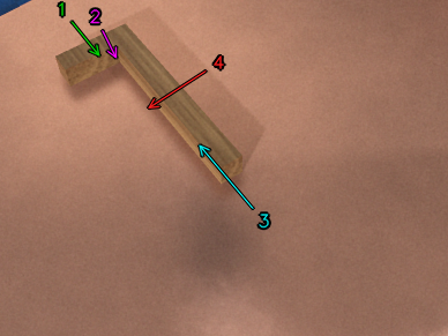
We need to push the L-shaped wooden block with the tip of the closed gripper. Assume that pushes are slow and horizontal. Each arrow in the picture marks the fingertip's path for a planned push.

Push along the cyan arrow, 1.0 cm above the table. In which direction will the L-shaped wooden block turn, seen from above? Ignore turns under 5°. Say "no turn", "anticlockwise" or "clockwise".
no turn
